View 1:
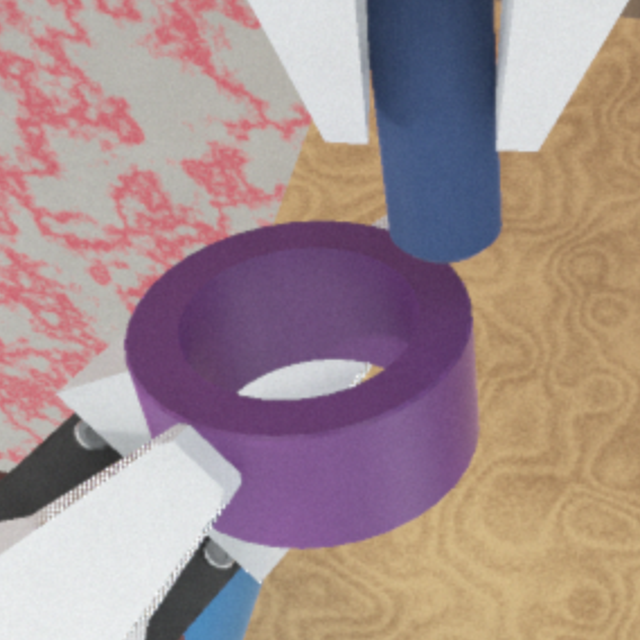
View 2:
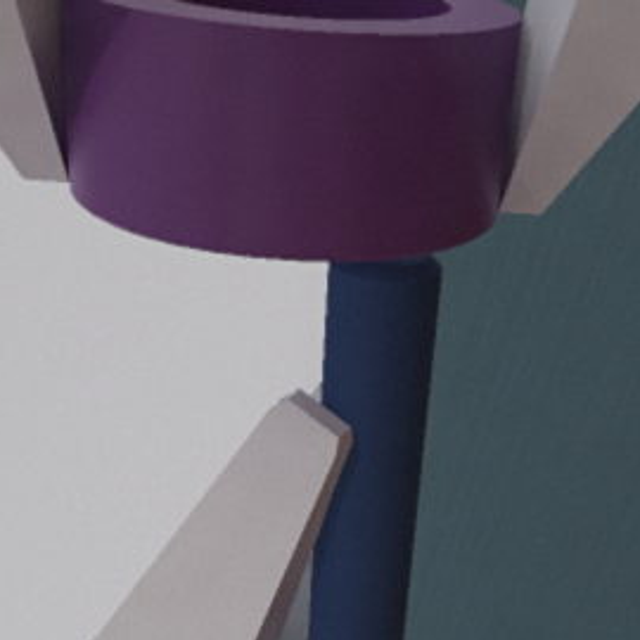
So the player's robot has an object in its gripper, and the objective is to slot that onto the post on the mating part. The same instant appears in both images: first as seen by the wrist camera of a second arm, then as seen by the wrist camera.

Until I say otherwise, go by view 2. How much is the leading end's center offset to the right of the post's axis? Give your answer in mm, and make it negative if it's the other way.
-7.8
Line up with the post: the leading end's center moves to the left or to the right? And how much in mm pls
Right, 7.8 mm
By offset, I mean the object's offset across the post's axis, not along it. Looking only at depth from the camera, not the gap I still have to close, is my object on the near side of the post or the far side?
It's on the near side.
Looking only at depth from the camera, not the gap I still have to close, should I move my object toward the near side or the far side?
Toward the far side.
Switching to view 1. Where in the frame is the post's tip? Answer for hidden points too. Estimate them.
(446,237)
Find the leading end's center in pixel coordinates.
(299,319)
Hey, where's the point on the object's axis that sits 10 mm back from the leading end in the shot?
(316,407)
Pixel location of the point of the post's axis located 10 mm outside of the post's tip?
(453,334)
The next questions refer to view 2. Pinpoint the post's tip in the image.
(386,250)
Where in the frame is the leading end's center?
(286,198)
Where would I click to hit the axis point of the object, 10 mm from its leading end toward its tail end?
(292,42)
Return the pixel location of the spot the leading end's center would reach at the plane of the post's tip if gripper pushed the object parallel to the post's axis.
(283,285)
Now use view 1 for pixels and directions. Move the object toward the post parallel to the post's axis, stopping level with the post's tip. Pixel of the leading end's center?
(286,257)
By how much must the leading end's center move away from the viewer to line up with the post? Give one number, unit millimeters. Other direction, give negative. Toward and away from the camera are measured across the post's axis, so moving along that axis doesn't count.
0.4
